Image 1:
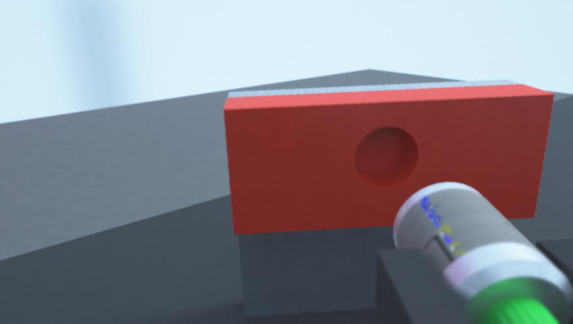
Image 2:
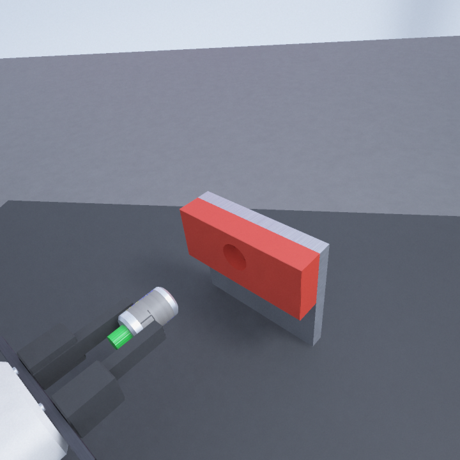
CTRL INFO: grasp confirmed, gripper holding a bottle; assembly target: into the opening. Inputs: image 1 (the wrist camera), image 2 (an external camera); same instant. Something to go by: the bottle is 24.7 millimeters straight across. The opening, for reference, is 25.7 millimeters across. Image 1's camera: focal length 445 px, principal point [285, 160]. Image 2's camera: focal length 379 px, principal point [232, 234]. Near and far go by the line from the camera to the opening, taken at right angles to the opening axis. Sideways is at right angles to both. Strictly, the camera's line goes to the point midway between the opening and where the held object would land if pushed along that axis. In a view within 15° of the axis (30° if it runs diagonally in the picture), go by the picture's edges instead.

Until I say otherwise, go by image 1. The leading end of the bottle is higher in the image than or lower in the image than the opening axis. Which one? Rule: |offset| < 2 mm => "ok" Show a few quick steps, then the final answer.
Leading end at [439, 223], opening at [386, 157]
Gap along the axis ≈ 66.0 mm
Pushed straight in, it lands at [375, 146]
Its miss has a component of 11.3 px toward the top of the picture
Scale that way ≈ 2.4 px/mm
Offset = 11.3 / 2.4 = 4.7 mm
Answer: higher
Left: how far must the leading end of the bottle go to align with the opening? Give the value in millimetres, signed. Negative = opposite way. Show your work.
Leading end at [439, 223], opening at [386, 157]
Gap along the axis ≈ 66.0 mm
Pushed straight in, it lands at [375, 146]
Its miss has a component of 11.5 px left
Scale that way ≈ 2.49 px/mm
Offset = 11.5 / 2.49 = 4.6 mm
Answer: -4.6
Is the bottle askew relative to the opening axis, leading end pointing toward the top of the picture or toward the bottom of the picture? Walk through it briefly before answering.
Leading end at [439, 223]
30 mm back along its center line: [495, 300]
If it were straight, that would be at [498, 294]
The difference has a component of 5.4 px toward the bottom of the picture
At about 4.46 px/mm, that's 5.4 / 4.46 = 1.2 mm
Its tail end leans asin(1.2 / 30) = 2° that way, so its leading end points toward the top of the picture
Answer: up
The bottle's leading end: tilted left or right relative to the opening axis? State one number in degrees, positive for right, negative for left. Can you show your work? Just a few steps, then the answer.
Leading end at [439, 223]
30 mm back along its center line: [495, 300]
If it were straight, that would be at [498, 294]
The difference has a component of 2.0 px left
At about 5.08 px/mm, that's 2.0 / 5.08 = 0.4 mm
Its tail end leans asin(0.4 / 30) = 1° that way, so its leading end points right
Answer: 1
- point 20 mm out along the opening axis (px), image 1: [401, 175]
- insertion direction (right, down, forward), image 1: [-0.05, -0.33, 0.94]
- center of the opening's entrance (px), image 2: [234, 257]
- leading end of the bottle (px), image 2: [168, 298]
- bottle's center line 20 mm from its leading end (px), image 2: [146, 316]
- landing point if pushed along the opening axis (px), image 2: [229, 250]
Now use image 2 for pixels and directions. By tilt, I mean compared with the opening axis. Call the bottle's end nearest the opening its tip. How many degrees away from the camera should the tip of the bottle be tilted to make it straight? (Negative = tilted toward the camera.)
2°
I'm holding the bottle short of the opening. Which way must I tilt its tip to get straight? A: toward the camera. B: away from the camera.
B
